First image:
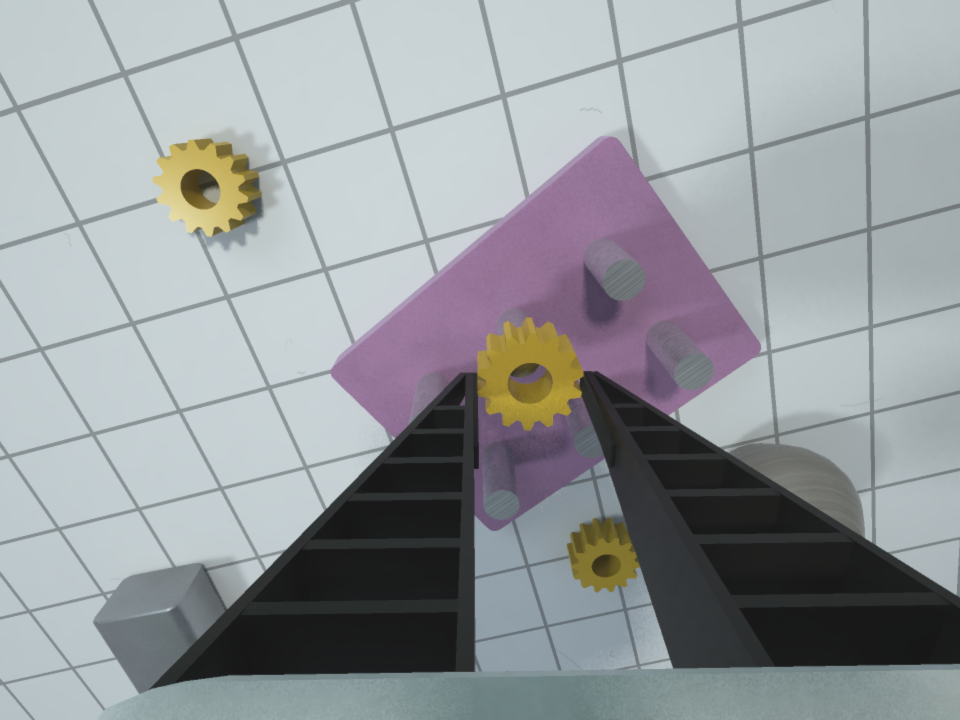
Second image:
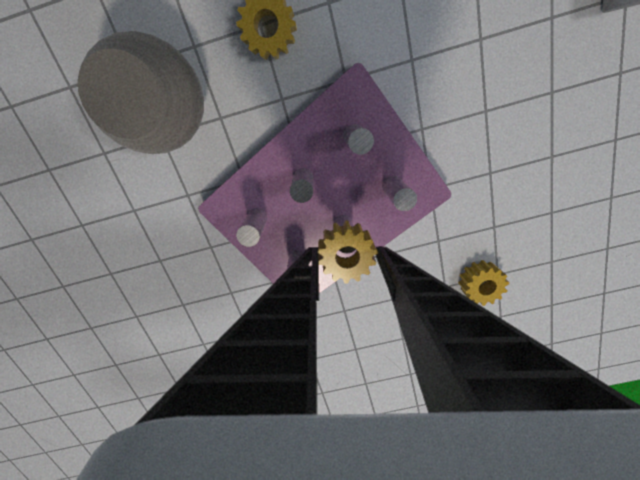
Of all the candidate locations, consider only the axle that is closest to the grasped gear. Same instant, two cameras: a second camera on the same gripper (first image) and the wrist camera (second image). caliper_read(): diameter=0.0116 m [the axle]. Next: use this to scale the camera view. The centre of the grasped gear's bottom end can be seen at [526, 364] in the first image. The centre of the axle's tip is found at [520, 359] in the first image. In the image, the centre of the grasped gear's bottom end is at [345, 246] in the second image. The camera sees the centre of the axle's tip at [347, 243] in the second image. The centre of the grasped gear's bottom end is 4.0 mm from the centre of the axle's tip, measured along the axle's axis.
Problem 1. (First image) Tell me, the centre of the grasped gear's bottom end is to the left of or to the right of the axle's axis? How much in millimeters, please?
1.3 mm right
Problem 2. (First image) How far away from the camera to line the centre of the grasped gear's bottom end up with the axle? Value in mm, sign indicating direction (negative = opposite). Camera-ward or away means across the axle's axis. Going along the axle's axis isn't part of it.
-0.3
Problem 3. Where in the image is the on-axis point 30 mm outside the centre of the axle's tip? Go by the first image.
[530, 407]
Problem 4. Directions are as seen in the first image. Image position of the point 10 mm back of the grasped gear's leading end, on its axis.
[529, 379]
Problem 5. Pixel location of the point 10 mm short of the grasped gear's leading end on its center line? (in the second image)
[347, 255]
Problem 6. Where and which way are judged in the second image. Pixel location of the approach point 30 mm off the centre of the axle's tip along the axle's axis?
[353, 271]
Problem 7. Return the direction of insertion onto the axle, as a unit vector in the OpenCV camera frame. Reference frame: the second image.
[-0.01, -0.39, 0.92]
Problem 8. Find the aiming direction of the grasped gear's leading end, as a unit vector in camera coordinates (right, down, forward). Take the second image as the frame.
[-0.01, -0.39, 0.92]
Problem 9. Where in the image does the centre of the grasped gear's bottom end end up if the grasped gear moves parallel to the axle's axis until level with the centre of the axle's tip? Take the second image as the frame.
[344, 243]
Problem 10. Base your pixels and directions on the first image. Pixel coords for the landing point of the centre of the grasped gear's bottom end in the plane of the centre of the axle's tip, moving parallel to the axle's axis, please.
[524, 359]
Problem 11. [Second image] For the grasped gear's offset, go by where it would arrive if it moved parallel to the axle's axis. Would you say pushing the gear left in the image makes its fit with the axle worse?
Yes
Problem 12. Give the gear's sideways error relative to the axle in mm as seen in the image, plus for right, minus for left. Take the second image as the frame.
-1.3 mm
